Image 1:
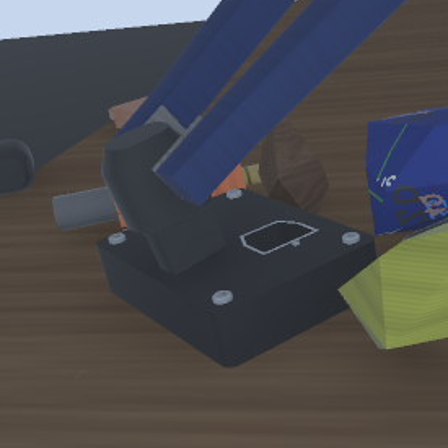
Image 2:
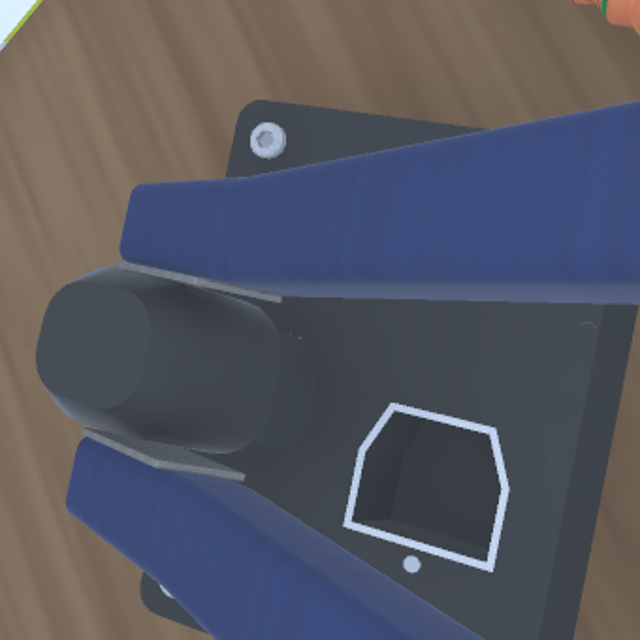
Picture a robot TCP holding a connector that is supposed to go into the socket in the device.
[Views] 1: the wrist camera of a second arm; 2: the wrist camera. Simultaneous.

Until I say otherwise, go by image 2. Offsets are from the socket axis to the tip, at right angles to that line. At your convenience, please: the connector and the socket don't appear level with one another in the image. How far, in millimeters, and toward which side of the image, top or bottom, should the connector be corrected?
Toward the bottom, 11 mm
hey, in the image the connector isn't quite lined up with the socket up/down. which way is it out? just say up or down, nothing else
up
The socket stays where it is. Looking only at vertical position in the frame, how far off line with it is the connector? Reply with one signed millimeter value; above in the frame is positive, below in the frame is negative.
+11 mm
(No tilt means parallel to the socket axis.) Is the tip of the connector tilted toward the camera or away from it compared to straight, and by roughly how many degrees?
Toward the camera, 8°
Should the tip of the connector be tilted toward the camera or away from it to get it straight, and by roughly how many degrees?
Away from the camera, 8°
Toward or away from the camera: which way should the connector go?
Toward the camera
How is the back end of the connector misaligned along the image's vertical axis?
Tilted up
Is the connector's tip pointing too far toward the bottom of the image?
Yes
